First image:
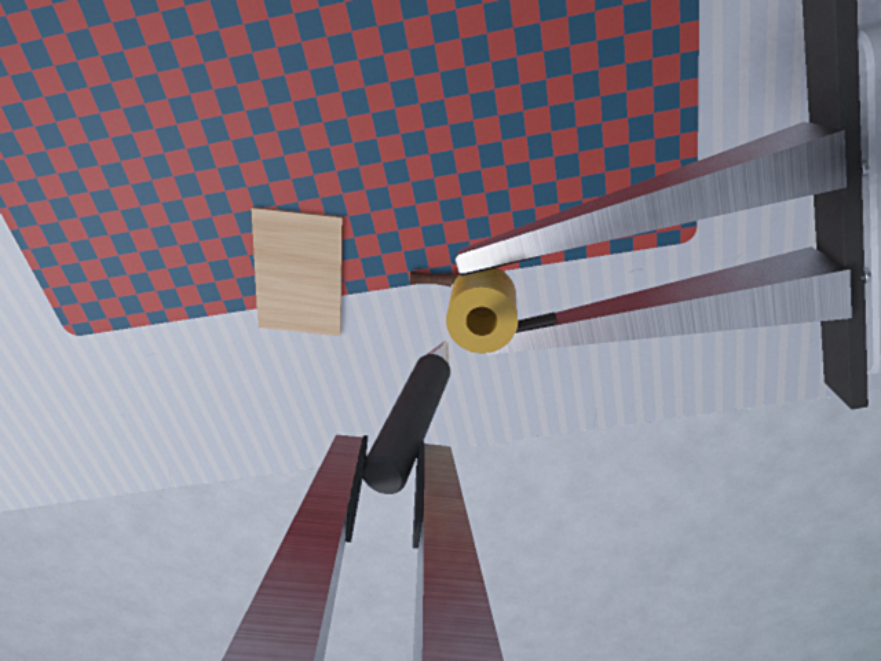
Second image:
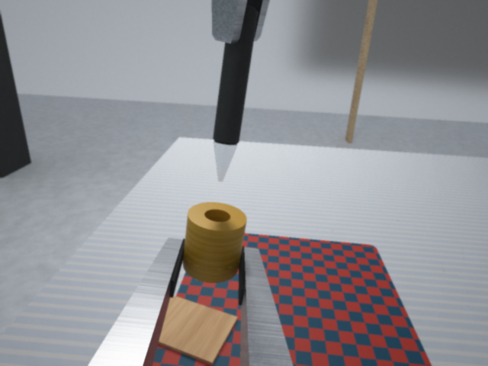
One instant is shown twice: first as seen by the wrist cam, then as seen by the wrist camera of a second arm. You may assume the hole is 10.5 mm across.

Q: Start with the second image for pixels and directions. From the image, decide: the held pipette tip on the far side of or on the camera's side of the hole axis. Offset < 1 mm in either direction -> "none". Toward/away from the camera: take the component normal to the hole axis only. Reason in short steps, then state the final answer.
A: The second image: tip at (220, 181), hole at (217, 215)
The first image: tip at (445, 343), hole at (481, 321)
Let g be the gap along the axis, d the offset away from the second image's camera, and s the offset to the right in the second image
s ≈ -0.7 mm
In the second image it looks 14.3 mm out along the axis: 0.88 g + 0.47 d = 14.3
In the first image it looks -10.9 mm across the axis (right is positive): -0.95 d - 0.32 s = -10.9
Solving: g = 10.0 mm, d = 11.7 mm
Final answer: far side

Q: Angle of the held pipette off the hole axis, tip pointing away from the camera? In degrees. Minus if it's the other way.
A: -8
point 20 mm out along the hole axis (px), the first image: (479, 347)
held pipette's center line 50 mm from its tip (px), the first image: (403, 434)
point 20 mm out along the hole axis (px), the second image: (223, 168)
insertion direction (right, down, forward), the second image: [-0.15, 0.92, 0.37]
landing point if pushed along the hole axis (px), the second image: (217, 202)
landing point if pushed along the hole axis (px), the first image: (447, 331)

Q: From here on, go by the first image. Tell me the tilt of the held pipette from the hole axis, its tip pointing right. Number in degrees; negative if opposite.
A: 7

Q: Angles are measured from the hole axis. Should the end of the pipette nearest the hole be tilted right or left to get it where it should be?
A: left
